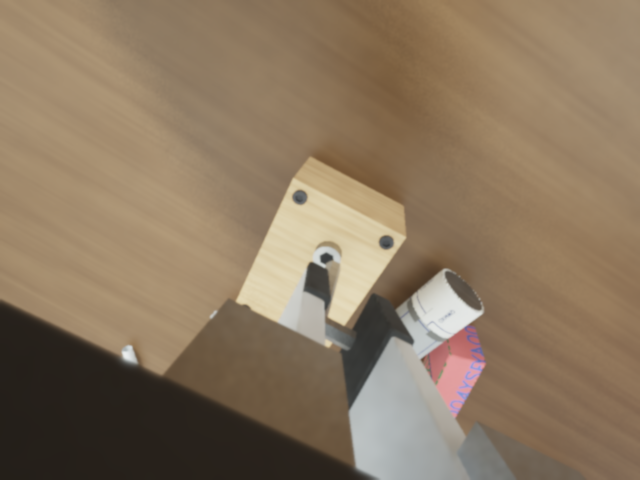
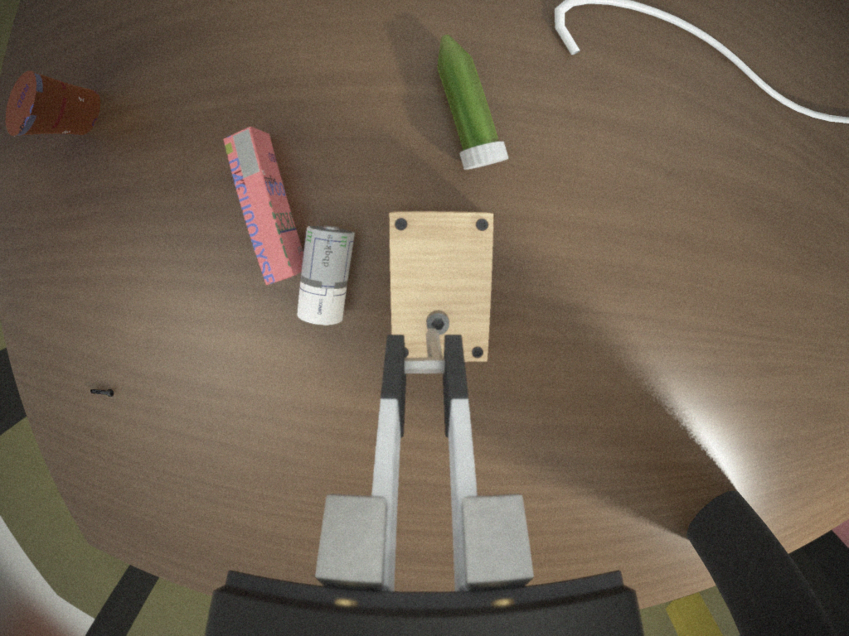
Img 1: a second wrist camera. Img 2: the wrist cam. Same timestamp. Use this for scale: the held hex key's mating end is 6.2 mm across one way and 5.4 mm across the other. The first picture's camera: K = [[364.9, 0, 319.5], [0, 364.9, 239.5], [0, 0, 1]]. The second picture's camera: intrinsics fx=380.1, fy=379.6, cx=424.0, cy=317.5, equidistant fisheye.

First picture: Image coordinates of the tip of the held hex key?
[333, 266]

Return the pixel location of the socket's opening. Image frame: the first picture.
[326, 259]

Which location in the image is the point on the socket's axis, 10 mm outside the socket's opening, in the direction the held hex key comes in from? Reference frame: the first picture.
[322, 272]

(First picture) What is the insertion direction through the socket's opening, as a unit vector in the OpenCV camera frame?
[0.17, -0.45, 0.88]

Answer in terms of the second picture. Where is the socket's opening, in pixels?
[438, 324]

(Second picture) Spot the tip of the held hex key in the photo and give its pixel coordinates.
[432, 333]

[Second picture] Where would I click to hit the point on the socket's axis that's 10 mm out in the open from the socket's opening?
[438, 330]

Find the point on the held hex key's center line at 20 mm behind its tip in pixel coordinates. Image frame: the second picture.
[434, 350]

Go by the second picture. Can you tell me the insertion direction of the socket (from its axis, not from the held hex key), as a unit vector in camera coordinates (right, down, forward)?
[0.00, -0.29, 0.96]

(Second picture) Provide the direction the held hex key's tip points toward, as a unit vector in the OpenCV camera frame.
[-0.03, -0.32, 0.95]

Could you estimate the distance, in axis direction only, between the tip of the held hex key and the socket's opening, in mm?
7

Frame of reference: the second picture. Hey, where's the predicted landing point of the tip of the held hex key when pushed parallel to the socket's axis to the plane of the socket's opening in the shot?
[431, 328]

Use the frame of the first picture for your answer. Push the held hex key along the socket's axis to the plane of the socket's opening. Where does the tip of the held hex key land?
[335, 258]

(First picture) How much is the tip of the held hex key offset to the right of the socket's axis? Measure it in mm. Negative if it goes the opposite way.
+3

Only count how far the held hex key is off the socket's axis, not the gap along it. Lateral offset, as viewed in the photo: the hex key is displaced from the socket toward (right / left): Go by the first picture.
Right

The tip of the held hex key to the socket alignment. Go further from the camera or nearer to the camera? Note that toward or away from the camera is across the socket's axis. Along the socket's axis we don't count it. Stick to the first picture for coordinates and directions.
further

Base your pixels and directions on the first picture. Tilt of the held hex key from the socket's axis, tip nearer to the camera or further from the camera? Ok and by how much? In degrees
2° further

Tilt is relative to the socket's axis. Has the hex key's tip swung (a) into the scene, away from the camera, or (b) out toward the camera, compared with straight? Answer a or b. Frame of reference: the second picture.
b

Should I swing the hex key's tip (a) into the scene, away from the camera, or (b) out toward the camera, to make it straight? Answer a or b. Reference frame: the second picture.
a
